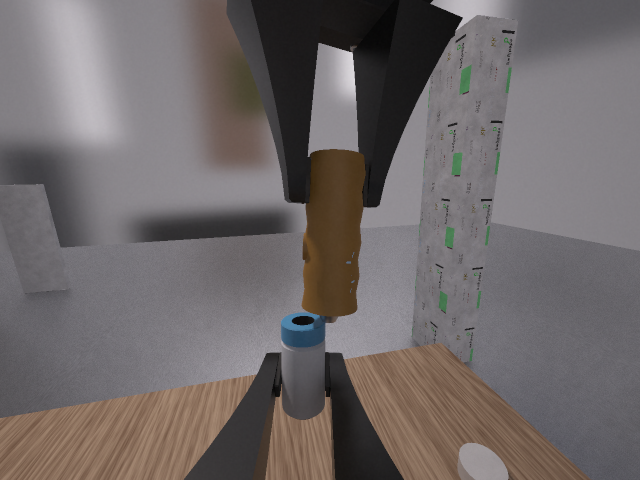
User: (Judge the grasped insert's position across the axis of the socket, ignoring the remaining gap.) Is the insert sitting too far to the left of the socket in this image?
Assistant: No
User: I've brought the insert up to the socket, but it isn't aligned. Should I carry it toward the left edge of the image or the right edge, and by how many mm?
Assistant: The left edge, 10.9 mm
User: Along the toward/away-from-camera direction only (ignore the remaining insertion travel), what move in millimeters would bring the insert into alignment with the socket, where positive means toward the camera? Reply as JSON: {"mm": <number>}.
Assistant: {"mm": -3.1}
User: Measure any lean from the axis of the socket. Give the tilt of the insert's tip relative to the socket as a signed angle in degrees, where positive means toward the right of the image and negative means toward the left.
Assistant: -3°
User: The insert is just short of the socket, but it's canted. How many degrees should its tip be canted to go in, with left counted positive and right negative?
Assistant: -3°
